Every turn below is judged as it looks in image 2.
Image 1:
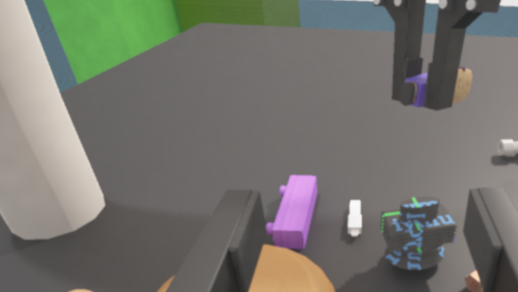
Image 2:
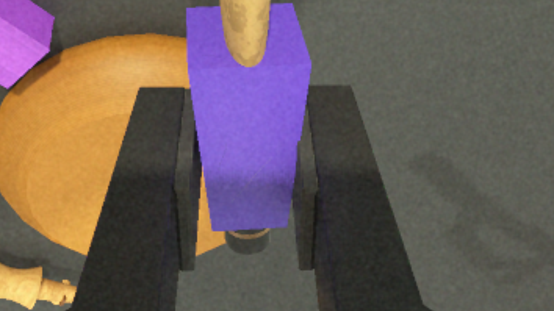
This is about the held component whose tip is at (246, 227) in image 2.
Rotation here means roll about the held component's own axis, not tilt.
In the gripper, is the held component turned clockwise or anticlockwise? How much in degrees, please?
4° anticlockwise

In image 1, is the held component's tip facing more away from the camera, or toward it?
toward
